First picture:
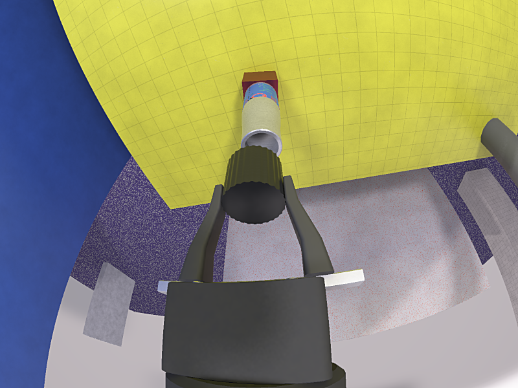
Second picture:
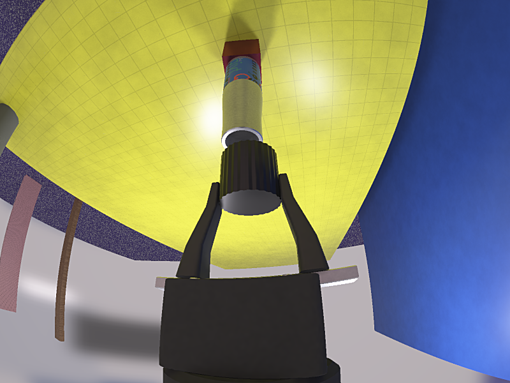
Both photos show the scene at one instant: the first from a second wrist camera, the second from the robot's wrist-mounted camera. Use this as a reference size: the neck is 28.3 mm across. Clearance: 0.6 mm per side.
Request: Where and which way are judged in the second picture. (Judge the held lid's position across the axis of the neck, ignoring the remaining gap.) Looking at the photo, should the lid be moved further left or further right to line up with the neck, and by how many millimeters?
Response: Further left, 4.4 mm
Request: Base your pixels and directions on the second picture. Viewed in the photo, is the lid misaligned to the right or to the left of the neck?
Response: Right
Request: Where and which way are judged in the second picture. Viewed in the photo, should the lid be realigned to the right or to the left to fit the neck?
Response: Left
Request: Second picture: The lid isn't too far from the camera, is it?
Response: No, it isn't.
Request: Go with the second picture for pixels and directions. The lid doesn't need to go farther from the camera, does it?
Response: Yes, it does.
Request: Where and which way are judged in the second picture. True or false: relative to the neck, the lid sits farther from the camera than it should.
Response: False
